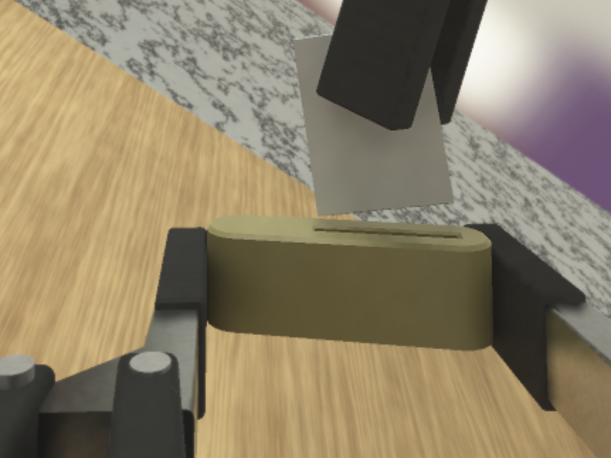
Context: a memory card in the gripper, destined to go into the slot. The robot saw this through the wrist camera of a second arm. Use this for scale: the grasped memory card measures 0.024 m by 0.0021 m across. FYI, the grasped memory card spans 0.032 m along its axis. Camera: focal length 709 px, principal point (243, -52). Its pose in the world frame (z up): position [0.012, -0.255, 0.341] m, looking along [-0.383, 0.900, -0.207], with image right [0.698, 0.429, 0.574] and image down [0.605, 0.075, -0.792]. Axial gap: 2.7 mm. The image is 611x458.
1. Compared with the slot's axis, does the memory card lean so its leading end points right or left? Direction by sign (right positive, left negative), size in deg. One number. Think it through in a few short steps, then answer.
Leading end at (385, 209)
10 mm back along its center line: (375, 151)
If it were straight, that would be at (384, 151)
The difference has a component of 8.7 px left
At about 5.67 px/mm, that's 8.7 / 5.67 = 1.5 mm
Its rear end leans asin(1.5 / 10) = 9° that way, so its leading end points right
Answer: 9
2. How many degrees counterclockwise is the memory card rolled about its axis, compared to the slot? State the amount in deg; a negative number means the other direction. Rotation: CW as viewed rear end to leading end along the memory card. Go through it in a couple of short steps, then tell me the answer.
Across its leading end, its midline runs from (318, 215) to (454, 202)
Matched to the slot, that would run from (318, 216) to (454, 201)
So it's rolled about 2° clockwise
Answer: -2
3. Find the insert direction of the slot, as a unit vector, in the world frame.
[0.63, 0.00, -0.78]
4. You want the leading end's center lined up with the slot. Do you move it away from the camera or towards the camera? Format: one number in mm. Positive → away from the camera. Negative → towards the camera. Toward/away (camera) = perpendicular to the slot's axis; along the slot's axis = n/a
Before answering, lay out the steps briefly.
Leading end at (385, 209), slot at (386, 231)
Gap along the axis ≈ 2.7 mm
Pushed straight in, it lands at (385, 224)
Its miss has a component of 6.8 px away from the camera
Scale that way ≈ 1.74 px/mm
Offset = 6.8 / 1.74 = 3.9 mm
Answer: -3.9
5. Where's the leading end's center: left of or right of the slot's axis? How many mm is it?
left, 0.1 mm
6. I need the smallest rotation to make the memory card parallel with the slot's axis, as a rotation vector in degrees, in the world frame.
[2, 10, 2]
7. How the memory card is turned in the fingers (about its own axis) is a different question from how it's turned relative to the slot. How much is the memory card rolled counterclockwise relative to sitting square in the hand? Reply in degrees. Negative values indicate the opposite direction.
29
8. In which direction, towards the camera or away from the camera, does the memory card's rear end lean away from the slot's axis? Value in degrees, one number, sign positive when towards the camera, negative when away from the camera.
-5
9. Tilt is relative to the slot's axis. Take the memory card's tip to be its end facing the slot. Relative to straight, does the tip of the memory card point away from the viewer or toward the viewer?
toward
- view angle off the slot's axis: 73°
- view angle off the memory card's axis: 80°
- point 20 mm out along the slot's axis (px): (384, 113)
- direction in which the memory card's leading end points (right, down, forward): [0.13, 0.97, -0.20]
